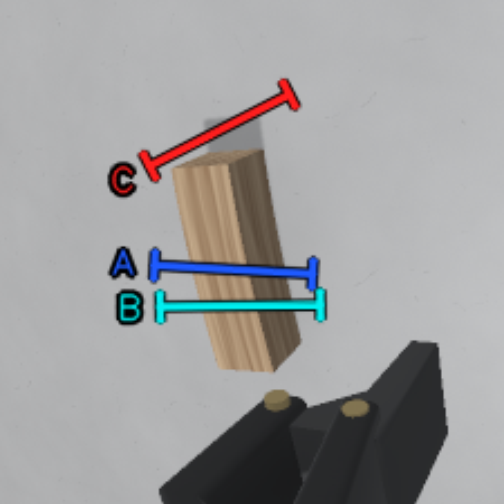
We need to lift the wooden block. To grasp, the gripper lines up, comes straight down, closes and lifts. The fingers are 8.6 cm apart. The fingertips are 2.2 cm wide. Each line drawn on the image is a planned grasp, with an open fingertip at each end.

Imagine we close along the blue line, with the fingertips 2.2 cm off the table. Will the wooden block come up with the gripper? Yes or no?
Yes
